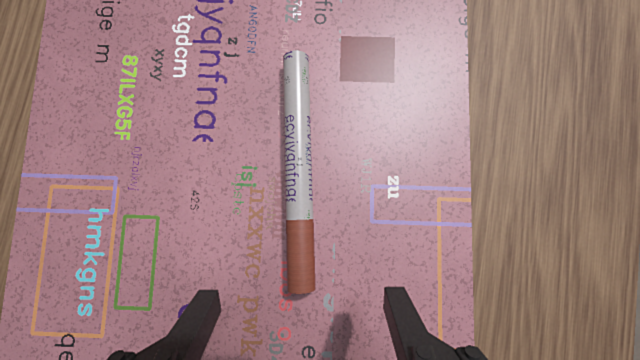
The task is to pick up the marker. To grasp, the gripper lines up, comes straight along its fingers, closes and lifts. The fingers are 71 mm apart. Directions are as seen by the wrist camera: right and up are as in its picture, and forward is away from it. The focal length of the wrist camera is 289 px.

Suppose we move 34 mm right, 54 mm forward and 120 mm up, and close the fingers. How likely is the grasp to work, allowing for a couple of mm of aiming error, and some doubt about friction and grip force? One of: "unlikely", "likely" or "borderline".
unlikely

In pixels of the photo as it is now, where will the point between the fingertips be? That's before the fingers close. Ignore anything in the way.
[362, 70]
